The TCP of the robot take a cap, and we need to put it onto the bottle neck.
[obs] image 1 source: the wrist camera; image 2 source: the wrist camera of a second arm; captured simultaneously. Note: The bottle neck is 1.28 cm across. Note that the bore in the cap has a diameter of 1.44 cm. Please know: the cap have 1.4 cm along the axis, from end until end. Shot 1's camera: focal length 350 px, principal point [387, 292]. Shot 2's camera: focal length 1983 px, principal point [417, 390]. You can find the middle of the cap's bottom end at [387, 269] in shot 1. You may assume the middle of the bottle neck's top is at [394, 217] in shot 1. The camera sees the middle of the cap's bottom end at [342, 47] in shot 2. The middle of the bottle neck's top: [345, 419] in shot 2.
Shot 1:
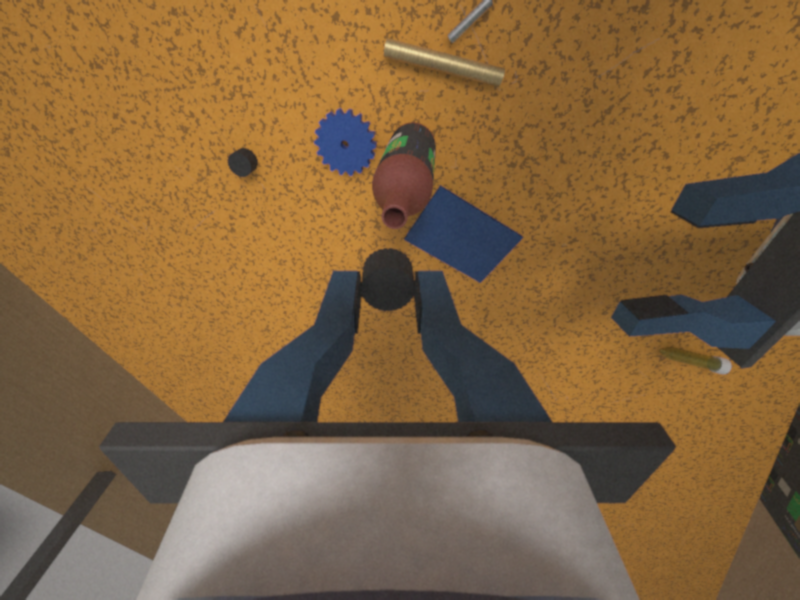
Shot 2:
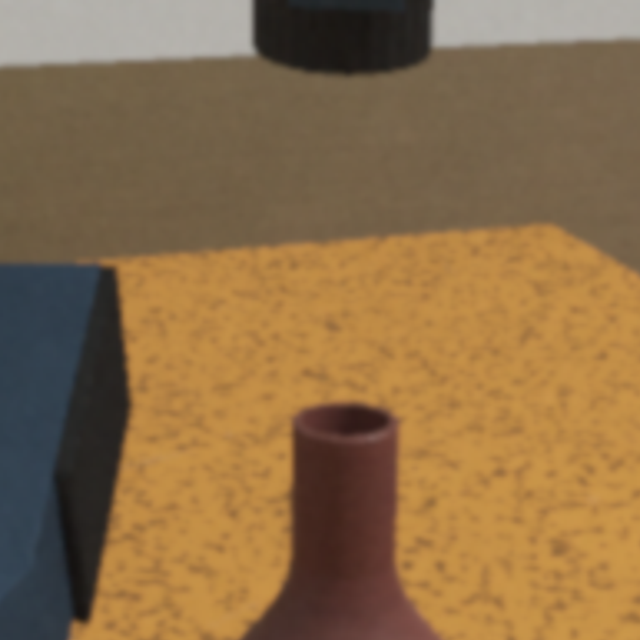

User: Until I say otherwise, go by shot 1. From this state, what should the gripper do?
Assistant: Swing the cap's tail end 7° to the left and 2° away from the viewer, pivoting on its leading end. Move the cap 3 mm to the left. Then push it straight on.
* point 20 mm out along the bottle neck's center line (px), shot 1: [389, 237]
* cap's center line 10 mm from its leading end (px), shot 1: [387, 284]
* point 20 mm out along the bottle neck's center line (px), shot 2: [348, 256]
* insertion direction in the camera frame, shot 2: [-0.03, 0.94, 0.34]
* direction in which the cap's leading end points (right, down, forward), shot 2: [-0.04, 0.89, 0.46]
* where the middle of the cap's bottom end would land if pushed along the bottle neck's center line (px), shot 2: [335, 427]
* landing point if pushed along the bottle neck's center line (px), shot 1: [399, 219]
